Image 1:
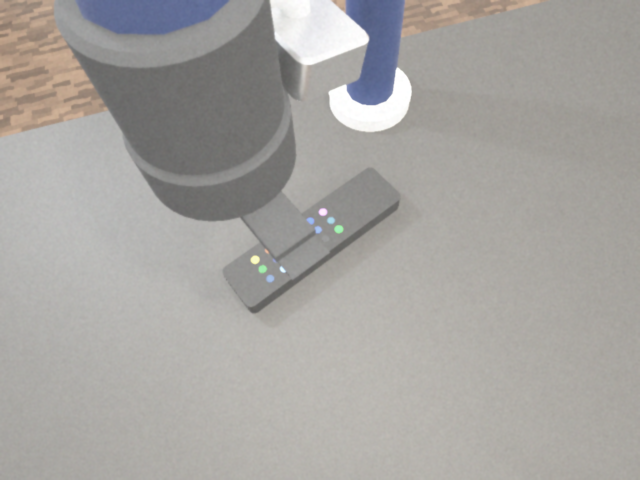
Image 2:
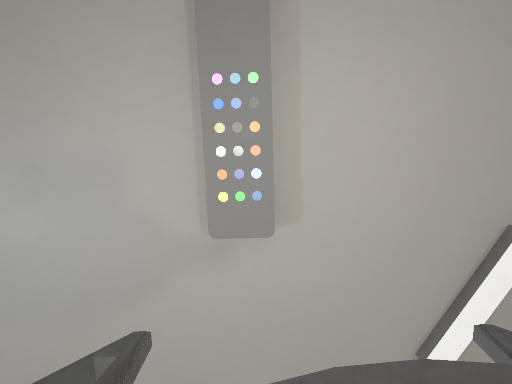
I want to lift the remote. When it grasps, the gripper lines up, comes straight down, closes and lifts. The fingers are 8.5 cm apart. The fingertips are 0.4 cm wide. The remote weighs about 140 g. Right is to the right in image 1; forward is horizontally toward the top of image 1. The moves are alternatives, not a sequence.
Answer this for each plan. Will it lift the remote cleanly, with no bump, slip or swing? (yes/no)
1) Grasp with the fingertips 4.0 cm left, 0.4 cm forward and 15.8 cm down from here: no
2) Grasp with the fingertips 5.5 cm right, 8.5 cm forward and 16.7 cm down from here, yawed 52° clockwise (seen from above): no
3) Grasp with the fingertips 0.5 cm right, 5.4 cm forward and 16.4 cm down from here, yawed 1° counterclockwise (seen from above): yes
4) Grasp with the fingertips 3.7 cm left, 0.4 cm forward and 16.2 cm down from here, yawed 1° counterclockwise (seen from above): no
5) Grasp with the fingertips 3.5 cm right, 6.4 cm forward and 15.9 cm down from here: yes
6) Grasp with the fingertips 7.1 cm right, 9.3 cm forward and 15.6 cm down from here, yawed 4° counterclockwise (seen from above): yes
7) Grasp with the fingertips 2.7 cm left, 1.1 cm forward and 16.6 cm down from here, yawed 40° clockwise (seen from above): no
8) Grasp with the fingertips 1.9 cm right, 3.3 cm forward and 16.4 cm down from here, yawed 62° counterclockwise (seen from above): no
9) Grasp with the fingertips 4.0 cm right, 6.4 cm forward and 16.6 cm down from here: yes
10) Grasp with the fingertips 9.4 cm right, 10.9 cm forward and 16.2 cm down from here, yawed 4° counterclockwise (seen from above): yes
